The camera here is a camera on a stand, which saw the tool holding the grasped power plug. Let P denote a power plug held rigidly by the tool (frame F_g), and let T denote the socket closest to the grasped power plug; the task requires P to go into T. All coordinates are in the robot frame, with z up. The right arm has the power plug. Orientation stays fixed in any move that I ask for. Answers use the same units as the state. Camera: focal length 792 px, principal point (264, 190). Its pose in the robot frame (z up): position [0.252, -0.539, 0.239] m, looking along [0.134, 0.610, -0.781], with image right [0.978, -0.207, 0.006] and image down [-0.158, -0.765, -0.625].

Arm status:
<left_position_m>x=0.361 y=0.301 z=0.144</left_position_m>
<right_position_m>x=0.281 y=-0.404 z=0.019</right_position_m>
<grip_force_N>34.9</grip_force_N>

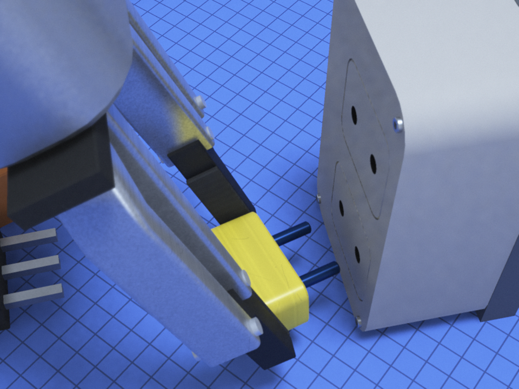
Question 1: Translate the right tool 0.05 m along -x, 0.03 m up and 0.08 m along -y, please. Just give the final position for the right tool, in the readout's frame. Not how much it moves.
x=0.231 y=-0.484 z=0.049
